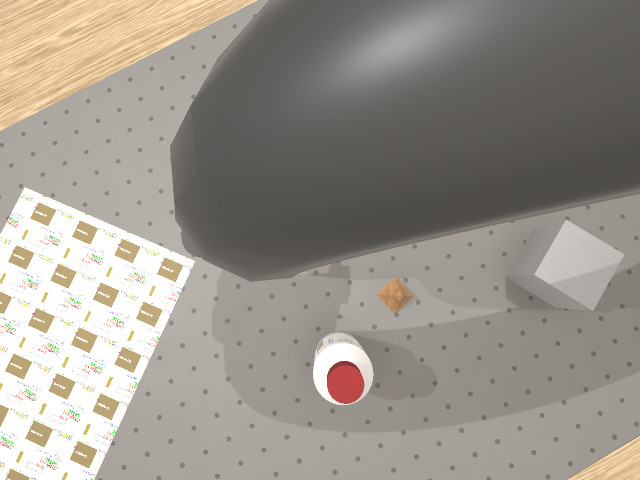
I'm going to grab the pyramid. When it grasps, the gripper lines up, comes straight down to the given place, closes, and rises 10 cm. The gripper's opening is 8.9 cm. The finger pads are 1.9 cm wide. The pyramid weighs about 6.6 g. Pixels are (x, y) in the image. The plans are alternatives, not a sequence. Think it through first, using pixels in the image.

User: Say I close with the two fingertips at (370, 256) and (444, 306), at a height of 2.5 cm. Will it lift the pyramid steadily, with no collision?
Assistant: Way in: clear.
Between the pads: nothing. They close 0.2 cm to the side of it.
Answer: No

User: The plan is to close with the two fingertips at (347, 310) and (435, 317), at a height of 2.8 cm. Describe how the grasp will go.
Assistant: Way in: clear.
Between the pads: nothing. They close 0.4 cm to the side of it.
Answer: The fingers miss it, and close on air.
